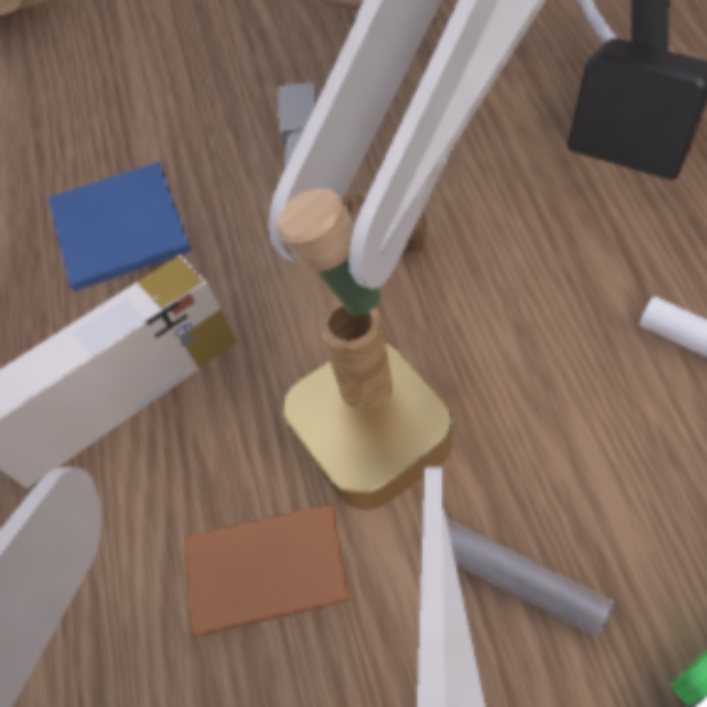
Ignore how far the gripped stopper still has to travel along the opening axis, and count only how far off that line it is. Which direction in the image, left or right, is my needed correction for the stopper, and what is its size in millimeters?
Left, 4.5 mm
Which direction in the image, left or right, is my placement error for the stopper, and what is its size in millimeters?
Right, 4.5 mm
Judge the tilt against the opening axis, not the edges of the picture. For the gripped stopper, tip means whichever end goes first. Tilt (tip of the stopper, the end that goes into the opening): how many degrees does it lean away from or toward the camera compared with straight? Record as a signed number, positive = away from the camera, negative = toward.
-6°
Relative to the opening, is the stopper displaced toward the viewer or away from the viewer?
Toward the viewer
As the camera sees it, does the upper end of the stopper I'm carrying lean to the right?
No
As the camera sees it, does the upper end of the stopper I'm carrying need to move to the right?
Yes
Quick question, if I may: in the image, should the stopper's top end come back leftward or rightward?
It should come back 15° rightward.
